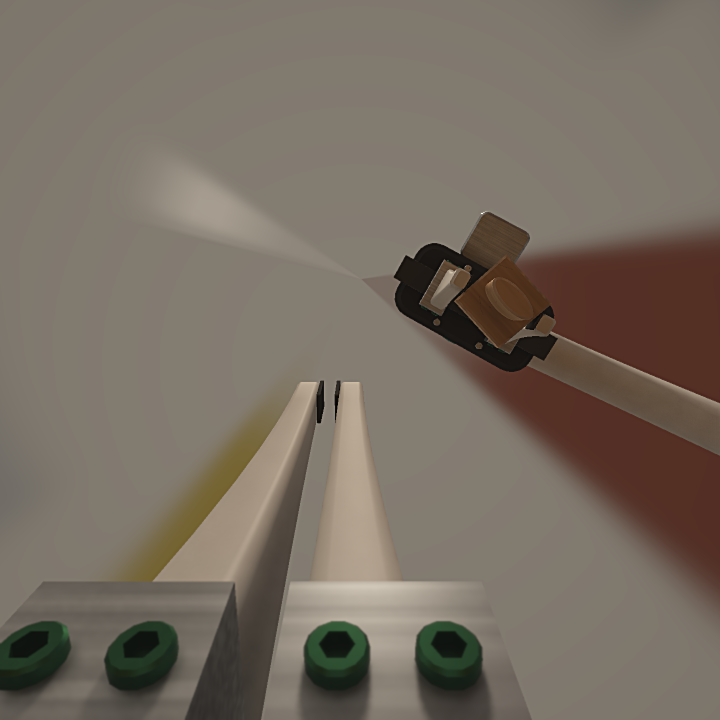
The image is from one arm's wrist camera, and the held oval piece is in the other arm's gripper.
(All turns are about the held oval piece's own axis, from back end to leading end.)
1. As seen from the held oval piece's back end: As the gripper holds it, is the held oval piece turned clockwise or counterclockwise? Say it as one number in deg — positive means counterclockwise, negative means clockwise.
+18.5

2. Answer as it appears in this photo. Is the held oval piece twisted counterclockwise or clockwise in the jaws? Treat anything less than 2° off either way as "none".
Clockwise

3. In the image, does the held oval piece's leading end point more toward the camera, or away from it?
Toward

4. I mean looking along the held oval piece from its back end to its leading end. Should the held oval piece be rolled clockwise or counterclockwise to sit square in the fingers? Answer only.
Clockwise

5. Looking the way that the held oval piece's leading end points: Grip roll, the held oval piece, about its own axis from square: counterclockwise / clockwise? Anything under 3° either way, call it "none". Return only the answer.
Counterclockwise
